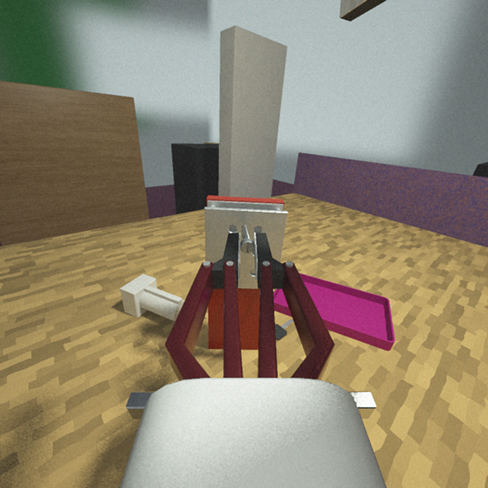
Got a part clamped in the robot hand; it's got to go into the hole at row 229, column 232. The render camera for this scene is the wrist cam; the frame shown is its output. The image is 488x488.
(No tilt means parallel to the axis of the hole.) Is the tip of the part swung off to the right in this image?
No.
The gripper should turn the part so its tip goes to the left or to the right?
So the tip goes to the right.
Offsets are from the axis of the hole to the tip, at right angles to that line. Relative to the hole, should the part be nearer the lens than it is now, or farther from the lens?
Farther
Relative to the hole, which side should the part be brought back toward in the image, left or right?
Left
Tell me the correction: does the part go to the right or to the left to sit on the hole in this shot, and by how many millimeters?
To the left, 11 millimeters
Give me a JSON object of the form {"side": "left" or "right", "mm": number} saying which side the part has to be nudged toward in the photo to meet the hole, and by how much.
{"side": "left", "mm": 11}
